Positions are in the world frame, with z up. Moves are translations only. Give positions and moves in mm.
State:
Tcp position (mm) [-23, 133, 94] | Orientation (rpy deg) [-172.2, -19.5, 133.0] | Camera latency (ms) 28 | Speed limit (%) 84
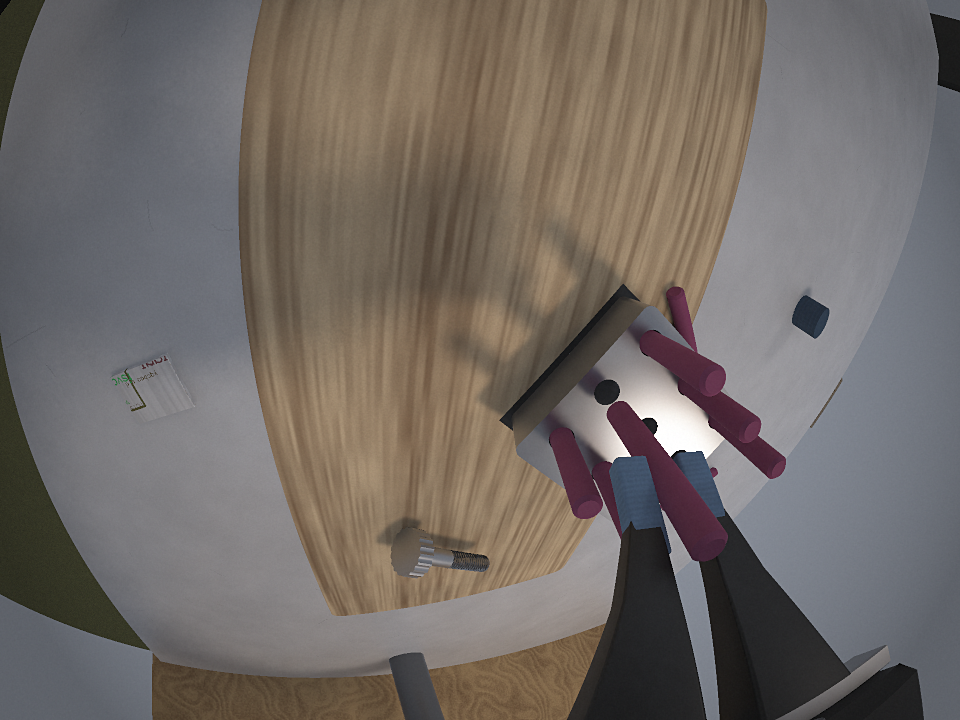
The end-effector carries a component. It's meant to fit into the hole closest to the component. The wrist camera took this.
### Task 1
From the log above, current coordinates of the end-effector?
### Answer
[-23, 133, 94]
